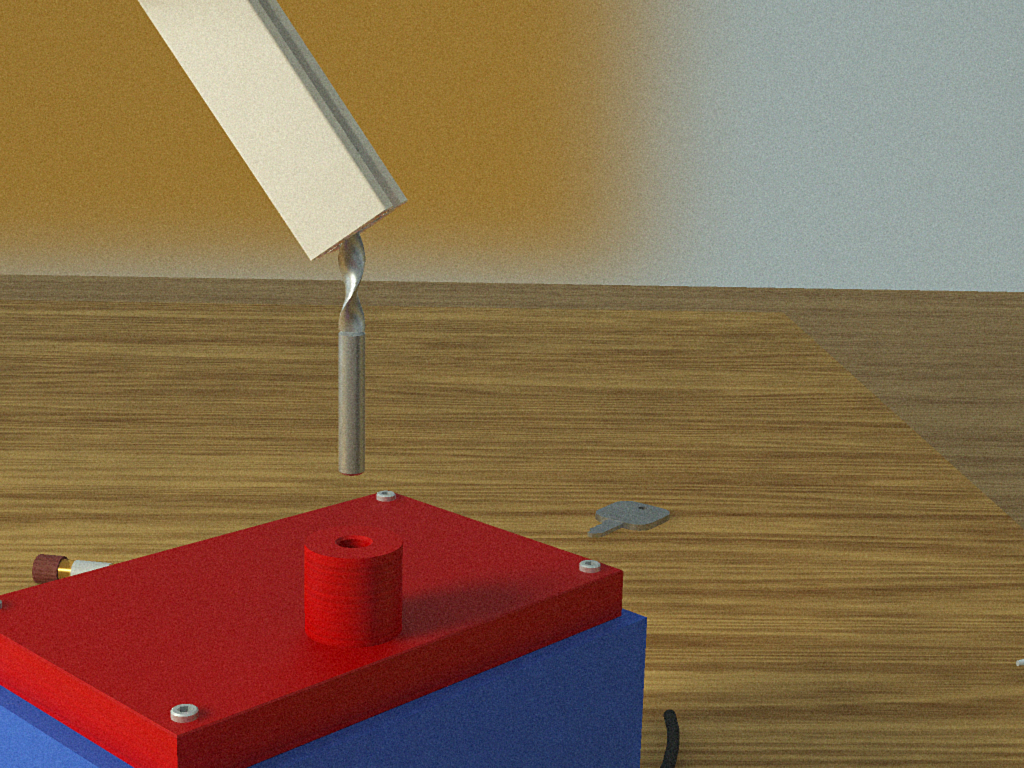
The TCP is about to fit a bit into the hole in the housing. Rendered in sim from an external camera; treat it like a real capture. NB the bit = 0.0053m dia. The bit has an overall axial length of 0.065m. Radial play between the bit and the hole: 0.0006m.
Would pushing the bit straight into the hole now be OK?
Yes. It's lined up and straight, so push it straight in.

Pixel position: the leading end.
(351, 472)

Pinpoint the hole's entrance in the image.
(353, 541)

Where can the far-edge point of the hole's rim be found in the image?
(353, 536)

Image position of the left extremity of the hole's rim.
(337, 541)

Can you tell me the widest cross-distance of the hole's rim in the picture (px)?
32

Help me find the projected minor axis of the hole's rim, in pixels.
11

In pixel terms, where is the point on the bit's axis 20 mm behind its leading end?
(351, 376)

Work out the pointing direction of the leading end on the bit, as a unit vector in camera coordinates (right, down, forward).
[-0.02, 0.97, 0.24]

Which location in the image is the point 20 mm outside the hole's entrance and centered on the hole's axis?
(353, 447)

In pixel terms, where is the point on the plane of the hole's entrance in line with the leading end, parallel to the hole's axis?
(351, 541)
